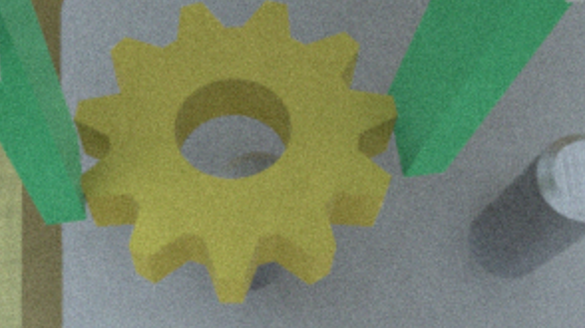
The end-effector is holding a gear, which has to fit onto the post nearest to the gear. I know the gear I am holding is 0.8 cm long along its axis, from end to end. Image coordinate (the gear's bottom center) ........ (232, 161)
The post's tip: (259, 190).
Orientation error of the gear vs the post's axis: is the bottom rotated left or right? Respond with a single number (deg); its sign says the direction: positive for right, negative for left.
+3

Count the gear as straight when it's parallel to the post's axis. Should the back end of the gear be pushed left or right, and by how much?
Right, 3°

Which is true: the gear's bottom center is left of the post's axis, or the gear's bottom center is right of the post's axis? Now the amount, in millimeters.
left, 4.1 mm

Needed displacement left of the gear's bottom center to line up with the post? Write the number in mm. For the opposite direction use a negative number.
-4.1

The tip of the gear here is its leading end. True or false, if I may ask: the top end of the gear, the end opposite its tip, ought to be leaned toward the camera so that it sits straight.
True

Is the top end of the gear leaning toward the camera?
No

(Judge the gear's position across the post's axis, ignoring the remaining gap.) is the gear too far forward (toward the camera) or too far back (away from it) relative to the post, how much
too far back, 0.8 mm
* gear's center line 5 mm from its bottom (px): (232, 141)
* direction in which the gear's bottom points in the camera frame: [0.09, 0.38, 0.92]

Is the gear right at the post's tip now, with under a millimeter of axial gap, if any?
no
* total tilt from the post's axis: 8 degrees
